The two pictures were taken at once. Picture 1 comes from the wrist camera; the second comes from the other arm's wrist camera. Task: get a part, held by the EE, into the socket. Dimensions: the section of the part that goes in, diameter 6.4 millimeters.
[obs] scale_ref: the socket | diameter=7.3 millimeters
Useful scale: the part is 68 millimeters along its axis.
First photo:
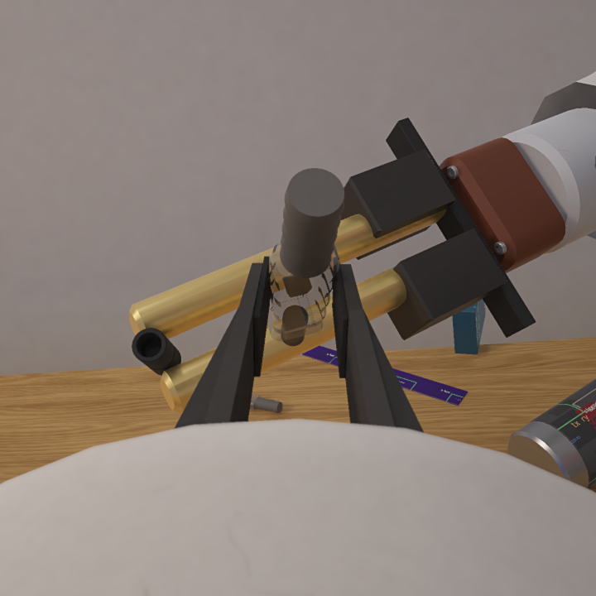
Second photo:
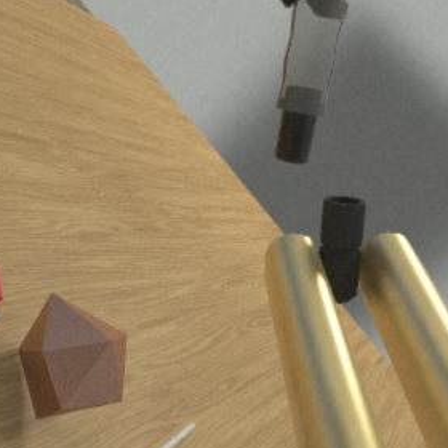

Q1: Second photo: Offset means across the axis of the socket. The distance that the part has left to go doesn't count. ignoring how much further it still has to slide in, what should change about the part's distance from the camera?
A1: make it farther
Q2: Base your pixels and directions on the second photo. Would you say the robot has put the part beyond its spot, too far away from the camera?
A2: No
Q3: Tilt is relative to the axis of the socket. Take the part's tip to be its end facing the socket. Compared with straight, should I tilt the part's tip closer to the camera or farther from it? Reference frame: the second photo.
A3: Closer to the camera.
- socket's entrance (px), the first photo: (149, 344)
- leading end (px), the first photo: (292, 335)
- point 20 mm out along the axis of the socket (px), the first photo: (131, 328)
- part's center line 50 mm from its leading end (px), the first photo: (307, 244)
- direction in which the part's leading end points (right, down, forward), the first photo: [-0.07, 0.40, 0.91]
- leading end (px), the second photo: (291, 158)
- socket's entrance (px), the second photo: (344, 200)
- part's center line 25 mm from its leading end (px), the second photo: (317, 20)
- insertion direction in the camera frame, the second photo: [-0.04, 0.98, 0.19]
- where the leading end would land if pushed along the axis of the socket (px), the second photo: (285, 239)
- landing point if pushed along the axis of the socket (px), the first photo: (293, 347)
